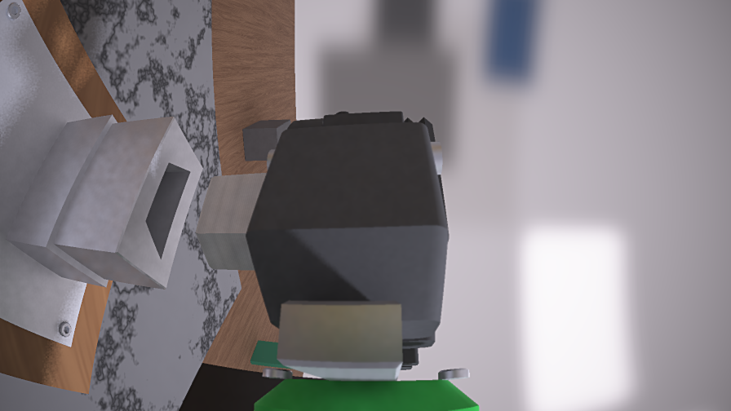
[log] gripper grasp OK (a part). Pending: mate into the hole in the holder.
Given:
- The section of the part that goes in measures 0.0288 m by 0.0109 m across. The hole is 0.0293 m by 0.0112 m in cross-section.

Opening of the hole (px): (166, 202)
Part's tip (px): (211, 214)
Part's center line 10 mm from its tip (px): (242, 213)
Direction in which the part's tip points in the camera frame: [-1.00, 0.03, 0.07]
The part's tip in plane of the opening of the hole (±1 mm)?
No
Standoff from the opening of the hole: 1.01 cm
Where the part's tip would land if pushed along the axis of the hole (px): (181, 213)
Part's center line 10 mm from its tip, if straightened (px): (243, 215)
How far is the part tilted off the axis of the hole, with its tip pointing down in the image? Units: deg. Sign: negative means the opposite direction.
3
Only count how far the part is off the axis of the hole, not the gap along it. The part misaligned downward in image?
Yes
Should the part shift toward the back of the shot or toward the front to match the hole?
Toward the front
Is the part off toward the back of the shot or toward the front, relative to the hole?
Toward the back
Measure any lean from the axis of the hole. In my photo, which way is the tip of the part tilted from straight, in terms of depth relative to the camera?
Away from the camera
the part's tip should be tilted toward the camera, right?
yes
